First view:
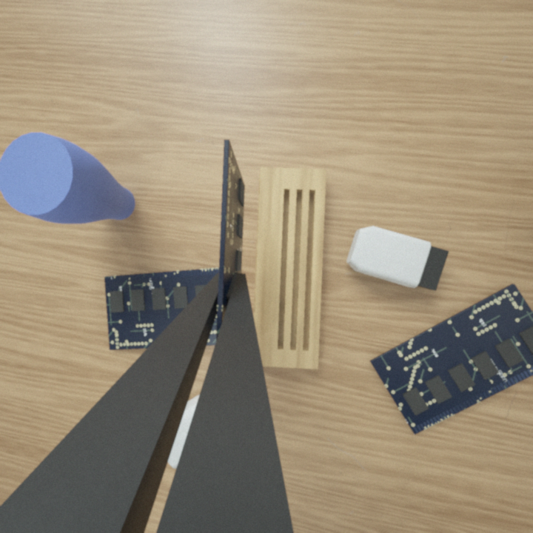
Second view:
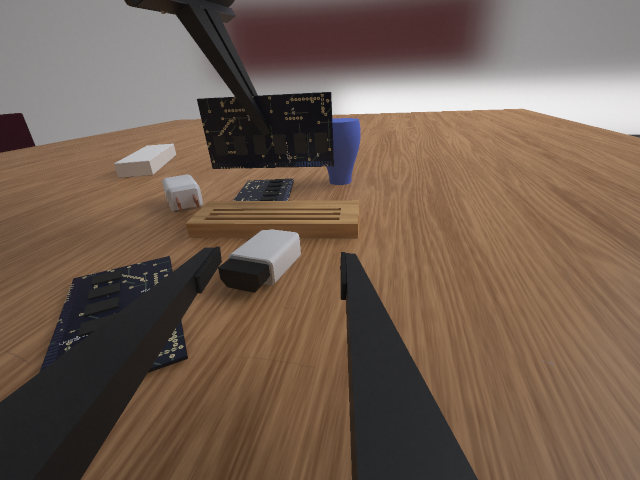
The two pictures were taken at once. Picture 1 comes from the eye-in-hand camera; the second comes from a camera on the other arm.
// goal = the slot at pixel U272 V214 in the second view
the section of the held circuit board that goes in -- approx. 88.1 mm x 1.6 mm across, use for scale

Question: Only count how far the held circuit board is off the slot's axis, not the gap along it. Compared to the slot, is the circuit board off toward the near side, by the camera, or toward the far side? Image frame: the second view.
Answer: Toward the far side, 29 mm.
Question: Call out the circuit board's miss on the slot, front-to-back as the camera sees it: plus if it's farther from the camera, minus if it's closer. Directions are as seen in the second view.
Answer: +29 mm
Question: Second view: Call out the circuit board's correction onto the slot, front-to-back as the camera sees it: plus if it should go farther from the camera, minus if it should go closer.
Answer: -29 mm
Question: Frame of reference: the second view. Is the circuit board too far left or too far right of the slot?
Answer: right
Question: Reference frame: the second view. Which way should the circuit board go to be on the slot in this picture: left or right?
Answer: left
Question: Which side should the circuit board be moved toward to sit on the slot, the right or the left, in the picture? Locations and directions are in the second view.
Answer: left
